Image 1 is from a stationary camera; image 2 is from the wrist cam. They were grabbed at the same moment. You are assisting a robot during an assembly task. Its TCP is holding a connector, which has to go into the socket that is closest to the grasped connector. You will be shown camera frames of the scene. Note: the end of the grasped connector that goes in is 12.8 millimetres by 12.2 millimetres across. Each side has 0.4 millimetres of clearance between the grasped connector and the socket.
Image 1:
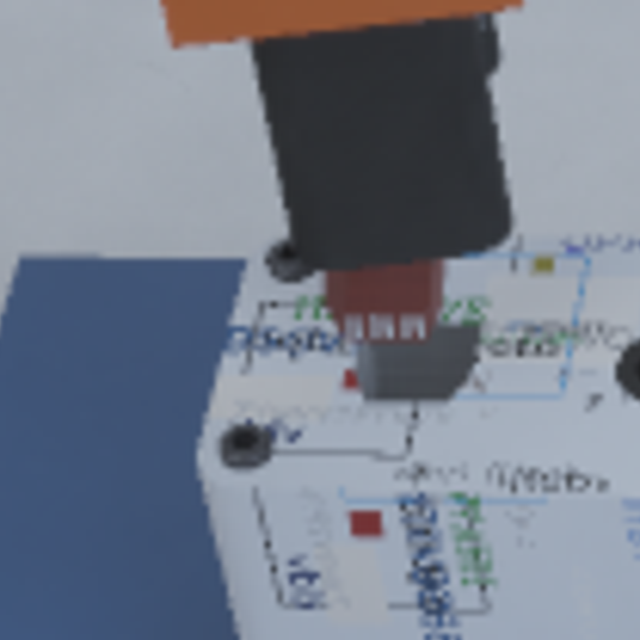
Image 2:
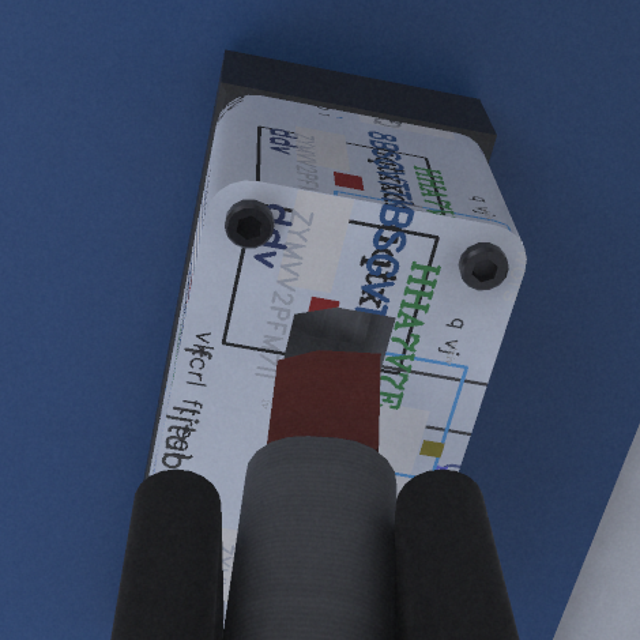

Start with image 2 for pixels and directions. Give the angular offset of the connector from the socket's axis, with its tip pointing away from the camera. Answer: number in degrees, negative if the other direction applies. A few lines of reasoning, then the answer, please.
If it were straight, the connector would be seen about 33° from end-on
It's seen about 44° from end-on
Its back end leans 44 - 33 = 11° further from the camera, so its tip points nearer to the camera
=> -11

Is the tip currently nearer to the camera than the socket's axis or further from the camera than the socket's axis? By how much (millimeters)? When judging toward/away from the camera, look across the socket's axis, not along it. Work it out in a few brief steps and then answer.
Image 2: tip at (328, 389), socket at (335, 353)
Image 1: tip at (383, 300), socket at (415, 362)
Let g be the gap along the axis, d the offset away from image 2's camera, and s the offset to the right in image 2
s ≈ -1.3 mm
In image 2 it looks 4.2 mm out along the axis: 0.52 g + 0.85 d + 0.01 s = 4.2
In image 1 it looks 7.4 mm out along the axis: 0.72 g + 0.69 s = 7.4
Solving: g = 11.5 mm, d = -2.1 mm
=> nearer, 2.1 mm

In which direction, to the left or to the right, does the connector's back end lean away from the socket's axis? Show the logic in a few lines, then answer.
Tip at (328, 389)
30 mm back along its center line: (312, 596)
If it were straight, that would be at (341, 558)
The difference has a component of 32.1 px to the left
At about 10.1 px/mm, that's 32.1 / 10.1 = 3.2 mm
Its back end leans asin(3.2 / 30) = 6° that way, so its tip points to the right
=> left

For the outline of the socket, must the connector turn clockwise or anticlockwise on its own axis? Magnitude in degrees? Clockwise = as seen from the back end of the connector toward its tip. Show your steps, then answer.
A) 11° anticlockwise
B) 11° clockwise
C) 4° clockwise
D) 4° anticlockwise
Across its tip, its midline runs from (277, 386) to (378, 392)
Matched to the socket, that would run from (278, 379) to (377, 399)
So it's rolled about 11° anticlockwise
=> B

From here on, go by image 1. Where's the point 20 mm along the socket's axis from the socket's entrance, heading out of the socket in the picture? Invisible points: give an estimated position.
(389, 232)

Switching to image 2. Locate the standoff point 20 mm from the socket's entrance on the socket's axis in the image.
(343, 444)

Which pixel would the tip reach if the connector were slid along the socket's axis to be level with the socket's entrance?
(324, 340)

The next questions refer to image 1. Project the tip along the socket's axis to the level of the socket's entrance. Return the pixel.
(397, 373)

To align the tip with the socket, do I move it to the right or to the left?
right

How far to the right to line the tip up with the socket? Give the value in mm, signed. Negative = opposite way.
+2.1
